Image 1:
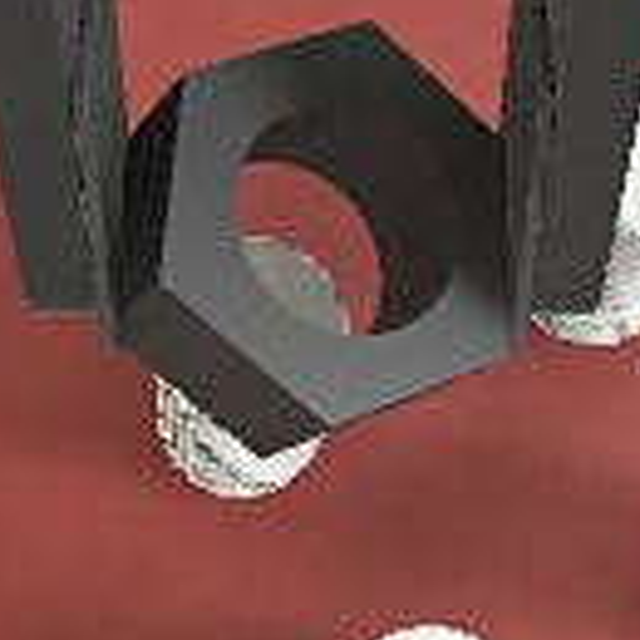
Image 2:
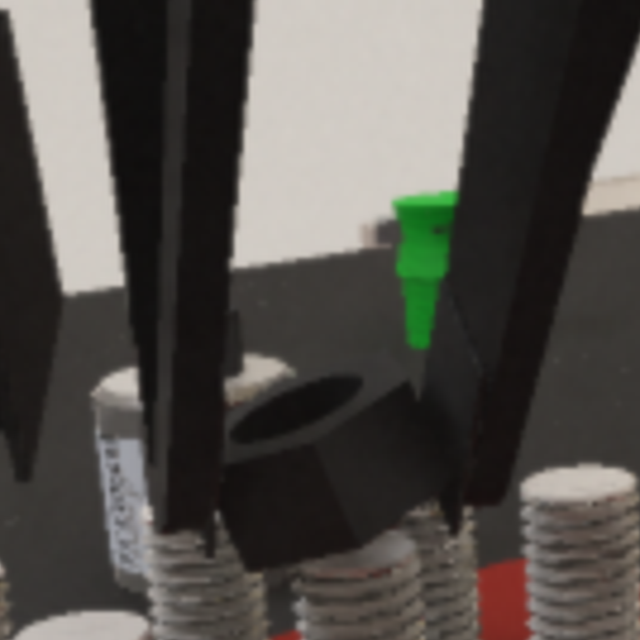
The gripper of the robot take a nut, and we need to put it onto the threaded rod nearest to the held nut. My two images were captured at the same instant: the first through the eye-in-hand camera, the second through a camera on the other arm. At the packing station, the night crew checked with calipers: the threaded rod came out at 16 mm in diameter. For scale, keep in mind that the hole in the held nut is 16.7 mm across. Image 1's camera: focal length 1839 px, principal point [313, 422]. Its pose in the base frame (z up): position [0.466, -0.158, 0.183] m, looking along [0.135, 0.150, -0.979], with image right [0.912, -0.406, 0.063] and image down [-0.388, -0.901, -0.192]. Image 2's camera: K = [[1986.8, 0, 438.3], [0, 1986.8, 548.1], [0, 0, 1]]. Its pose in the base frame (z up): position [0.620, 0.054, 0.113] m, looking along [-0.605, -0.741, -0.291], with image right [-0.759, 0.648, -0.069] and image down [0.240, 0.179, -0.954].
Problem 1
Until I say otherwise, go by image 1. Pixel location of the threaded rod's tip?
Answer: [251, 330]
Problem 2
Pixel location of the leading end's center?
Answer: [278, 269]
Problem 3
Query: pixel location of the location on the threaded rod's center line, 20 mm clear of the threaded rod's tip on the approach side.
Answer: [260, 259]
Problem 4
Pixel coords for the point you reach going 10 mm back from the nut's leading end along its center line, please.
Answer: [330, 231]
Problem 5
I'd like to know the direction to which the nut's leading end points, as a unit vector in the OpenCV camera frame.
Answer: [-0.38, 0.19, 0.91]
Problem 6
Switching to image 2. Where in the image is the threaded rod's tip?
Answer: [354, 549]
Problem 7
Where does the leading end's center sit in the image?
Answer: [341, 510]
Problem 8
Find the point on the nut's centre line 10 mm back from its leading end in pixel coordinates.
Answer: [308, 435]
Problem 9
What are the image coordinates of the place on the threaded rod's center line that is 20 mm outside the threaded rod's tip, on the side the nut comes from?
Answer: [340, 386]
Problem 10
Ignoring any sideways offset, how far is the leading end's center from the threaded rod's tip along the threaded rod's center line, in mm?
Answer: 6.0 mm
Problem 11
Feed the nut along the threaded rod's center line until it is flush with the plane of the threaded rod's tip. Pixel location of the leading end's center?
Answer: [345, 559]
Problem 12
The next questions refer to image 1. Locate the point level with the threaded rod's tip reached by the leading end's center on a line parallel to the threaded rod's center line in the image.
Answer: [275, 290]
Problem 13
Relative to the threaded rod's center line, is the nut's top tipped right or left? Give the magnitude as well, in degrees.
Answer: right, 18.5 deg
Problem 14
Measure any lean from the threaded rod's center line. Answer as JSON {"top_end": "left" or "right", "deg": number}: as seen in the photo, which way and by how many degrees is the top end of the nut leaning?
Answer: {"top_end": "right", "deg": 18.5}
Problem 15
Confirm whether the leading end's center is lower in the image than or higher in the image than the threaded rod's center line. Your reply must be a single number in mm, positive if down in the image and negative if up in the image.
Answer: -3.3
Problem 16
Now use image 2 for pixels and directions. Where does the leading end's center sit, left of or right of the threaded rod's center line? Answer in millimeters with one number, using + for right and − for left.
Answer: -1.1
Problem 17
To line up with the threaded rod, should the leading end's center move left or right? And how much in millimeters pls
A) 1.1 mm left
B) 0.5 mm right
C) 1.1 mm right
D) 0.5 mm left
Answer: C
